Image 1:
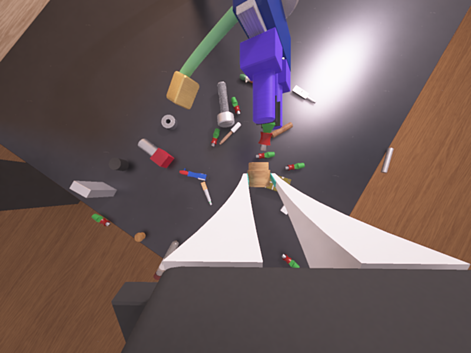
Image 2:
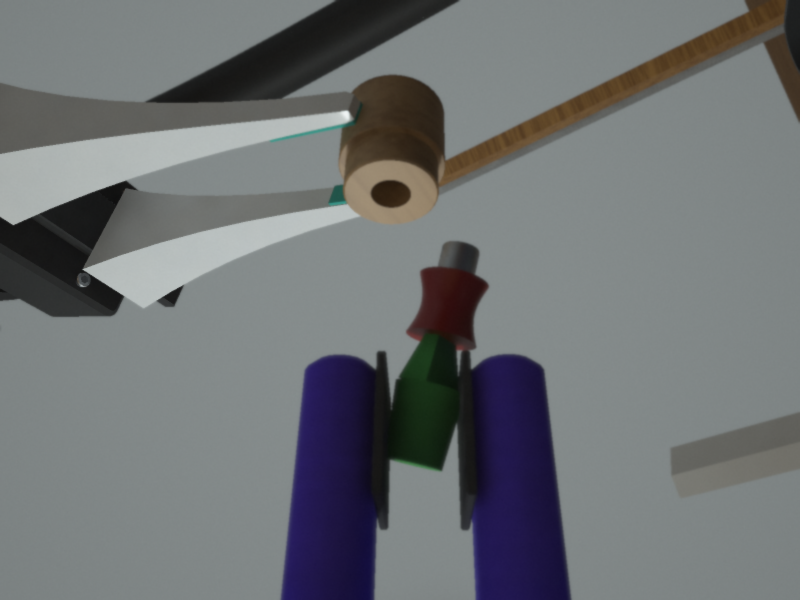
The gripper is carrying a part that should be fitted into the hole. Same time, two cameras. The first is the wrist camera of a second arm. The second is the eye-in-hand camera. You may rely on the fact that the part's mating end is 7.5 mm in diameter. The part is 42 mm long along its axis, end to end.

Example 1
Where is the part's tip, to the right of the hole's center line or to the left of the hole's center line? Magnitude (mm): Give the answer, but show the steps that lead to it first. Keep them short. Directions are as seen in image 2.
Tip at (461, 248), hole at (390, 194)
Gap along the axis ≈ 14.6 mm
Pushed straight in, it lands at (459, 193)
Its miss has a component of 68.4 px right
Scale that way ≈ 4.8 px/mm
Offset = 68.4 / 4.8 = 14.3 mm
So: 14.3 mm right
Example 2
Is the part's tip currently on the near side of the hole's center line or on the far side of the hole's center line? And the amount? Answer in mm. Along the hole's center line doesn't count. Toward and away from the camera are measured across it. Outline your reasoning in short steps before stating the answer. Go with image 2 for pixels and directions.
Image 2: tip at (461, 248), hole at (390, 194)
Image 1: tip at (263, 149), hole at (258, 162)
Let g be the gap along the axis, d the offset away from image 2's camera, and s the offset to the right in image 2
s ≈ 14.3 mm
In image 2 it looks 9.9 mm out along the axis: 0.73 g + 0.68 d - 0.05 s = 9.9
In image 1 it looks 4.9 mm across the axis (right is positive): 0.93 d + 0.36 s = 4.9
Solving: g = 14.8 mm, d = -0.3 mm
So: 0.3 mm to the near side
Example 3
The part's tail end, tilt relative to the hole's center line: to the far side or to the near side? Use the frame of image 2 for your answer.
far side
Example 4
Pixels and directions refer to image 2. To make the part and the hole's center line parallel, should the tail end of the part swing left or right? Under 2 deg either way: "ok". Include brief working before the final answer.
Tip at (461, 248)
30 mm back along its center line: (428, 397)
If it were straight, that would be at (466, 386)
The difference has a component of 36.8 px left
At about 5.63 px/mm, that's 36.8 / 5.63 = 6.5 mm
Its tail end leans asin(6.5 / 30) = 13° that way, so its tip points right
So: right
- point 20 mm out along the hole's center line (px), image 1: (258, 143)
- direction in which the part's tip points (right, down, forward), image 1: [-0.14, 0.92, 0.36]
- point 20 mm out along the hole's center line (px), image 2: (387, 271)
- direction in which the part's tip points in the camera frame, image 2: [0.23, -0.94, 0.26]
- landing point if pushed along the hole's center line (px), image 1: (263, 163)
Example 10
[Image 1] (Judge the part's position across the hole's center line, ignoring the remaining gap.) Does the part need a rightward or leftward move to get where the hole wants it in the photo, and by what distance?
Leftward, 4.7 mm
